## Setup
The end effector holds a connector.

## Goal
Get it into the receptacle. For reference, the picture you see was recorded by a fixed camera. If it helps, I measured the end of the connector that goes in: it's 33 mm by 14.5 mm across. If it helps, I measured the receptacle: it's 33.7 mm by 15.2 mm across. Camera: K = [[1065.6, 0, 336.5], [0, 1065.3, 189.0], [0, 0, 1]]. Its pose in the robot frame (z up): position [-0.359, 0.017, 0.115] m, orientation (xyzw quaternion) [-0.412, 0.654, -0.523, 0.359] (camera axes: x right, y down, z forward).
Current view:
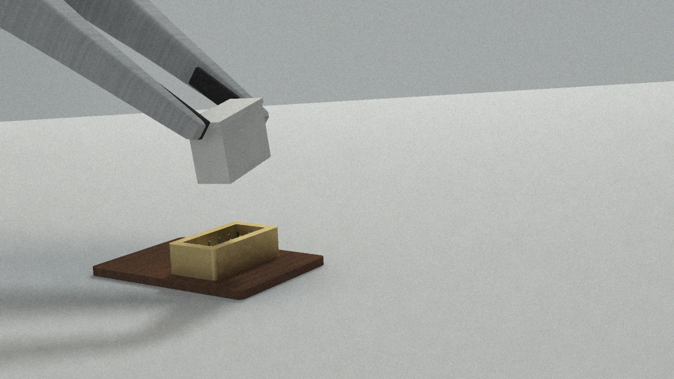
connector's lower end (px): (235, 170)
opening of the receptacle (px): (224, 234)
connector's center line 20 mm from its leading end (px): (226, 121)
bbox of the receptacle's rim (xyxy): [182, 224, 265, 246]
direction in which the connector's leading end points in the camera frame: [0.14, 0.94, 0.30]

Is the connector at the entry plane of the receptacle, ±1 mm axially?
no
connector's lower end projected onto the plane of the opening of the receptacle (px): (239, 236)
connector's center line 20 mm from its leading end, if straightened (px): (232, 119)

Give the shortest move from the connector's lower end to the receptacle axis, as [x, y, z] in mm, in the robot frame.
[5.8, 4.1, 0.0]

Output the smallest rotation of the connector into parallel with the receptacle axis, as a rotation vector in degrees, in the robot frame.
[8, 4, 0]

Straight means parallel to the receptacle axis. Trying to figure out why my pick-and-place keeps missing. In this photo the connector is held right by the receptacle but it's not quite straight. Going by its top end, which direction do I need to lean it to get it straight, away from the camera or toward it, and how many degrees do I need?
Away from the camera, 6°

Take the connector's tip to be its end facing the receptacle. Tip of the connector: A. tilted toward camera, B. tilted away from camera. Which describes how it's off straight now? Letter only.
B

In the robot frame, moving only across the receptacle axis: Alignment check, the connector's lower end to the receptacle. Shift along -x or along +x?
+x

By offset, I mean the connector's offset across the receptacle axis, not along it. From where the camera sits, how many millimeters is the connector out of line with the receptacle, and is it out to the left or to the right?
5.7 mm, to the right

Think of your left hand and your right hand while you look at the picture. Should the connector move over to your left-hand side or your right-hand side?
It should move over to the left-hand side.

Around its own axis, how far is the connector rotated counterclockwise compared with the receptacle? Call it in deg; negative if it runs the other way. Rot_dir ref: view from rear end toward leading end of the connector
9

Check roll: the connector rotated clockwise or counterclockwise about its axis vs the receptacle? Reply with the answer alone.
counterclockwise

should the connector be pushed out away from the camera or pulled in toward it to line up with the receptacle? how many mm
pushed out away from the camera, 4.3 mm

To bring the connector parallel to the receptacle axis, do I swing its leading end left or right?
left

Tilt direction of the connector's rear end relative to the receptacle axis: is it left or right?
left
